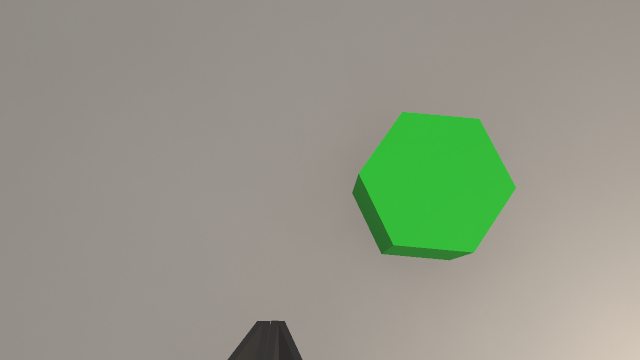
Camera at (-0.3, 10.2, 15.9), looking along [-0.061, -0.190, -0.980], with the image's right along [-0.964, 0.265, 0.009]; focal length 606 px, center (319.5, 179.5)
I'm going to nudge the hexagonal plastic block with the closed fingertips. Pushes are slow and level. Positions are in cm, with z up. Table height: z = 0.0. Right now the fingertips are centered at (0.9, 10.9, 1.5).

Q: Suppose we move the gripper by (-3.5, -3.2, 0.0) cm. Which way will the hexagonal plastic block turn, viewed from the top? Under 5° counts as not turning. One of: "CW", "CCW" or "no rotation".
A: CW
